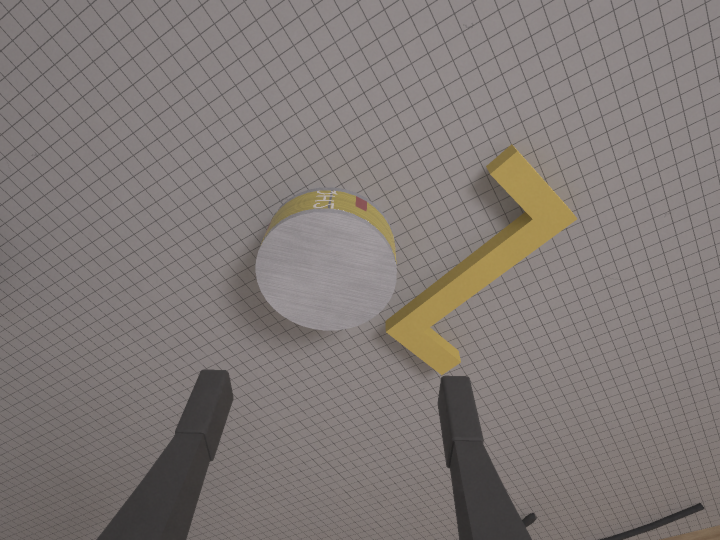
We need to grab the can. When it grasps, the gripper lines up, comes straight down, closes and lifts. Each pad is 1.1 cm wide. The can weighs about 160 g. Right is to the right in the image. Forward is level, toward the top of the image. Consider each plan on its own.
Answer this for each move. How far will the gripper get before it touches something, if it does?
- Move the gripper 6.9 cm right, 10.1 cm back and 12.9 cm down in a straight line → All the way
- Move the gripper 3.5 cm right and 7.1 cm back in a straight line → All the way
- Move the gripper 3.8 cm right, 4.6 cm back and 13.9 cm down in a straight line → About 14.4 cm
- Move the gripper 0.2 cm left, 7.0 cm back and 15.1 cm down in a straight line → About 14.6 cm
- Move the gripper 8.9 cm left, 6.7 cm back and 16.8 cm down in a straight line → About 15.8 cm
